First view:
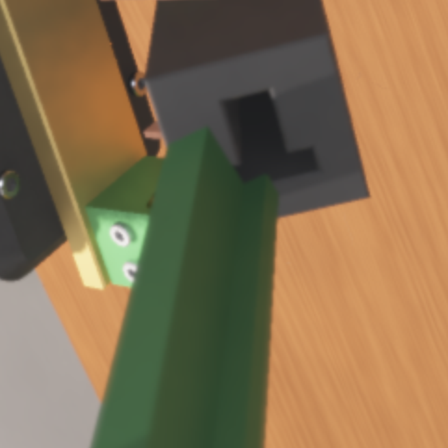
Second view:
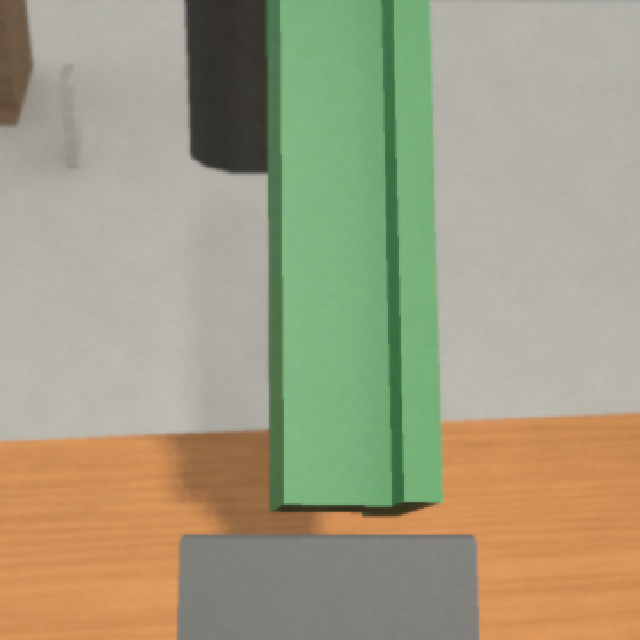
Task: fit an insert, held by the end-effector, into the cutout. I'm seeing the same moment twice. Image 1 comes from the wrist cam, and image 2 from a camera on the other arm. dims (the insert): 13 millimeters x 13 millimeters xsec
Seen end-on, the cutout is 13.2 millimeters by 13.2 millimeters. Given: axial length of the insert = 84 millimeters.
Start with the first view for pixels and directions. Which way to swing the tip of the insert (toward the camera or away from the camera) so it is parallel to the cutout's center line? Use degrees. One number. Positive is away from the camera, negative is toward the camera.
0
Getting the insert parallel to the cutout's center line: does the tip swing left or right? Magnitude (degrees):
Left, 4 deg
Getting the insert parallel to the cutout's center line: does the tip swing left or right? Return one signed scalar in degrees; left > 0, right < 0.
4
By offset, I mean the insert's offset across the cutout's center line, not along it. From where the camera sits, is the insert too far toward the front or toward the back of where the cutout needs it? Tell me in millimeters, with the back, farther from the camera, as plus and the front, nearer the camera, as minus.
+3.4 mm
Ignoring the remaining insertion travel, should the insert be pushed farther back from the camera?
No.
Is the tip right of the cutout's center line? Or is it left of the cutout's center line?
Left
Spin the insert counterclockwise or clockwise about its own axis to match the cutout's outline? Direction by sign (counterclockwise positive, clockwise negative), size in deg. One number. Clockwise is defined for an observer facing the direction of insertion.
-14
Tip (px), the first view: [212, 174]
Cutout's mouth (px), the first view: [258, 140]
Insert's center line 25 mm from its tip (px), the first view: [194, 279]
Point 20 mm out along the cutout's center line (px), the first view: [264, 215]
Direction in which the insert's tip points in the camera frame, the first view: [0.14, -0.37, 0.92]
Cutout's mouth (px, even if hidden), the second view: [327, 553]
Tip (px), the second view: [348, 509]
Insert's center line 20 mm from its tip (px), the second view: [345, 290]
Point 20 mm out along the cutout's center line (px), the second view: [327, 349]
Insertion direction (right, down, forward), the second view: [0.00, 0.98, -0.21]
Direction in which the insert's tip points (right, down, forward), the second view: [0.01, 0.99, -0.14]
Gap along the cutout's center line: 3.0 mm
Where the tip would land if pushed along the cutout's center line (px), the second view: [348, 542]
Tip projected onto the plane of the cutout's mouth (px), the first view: [212, 164]
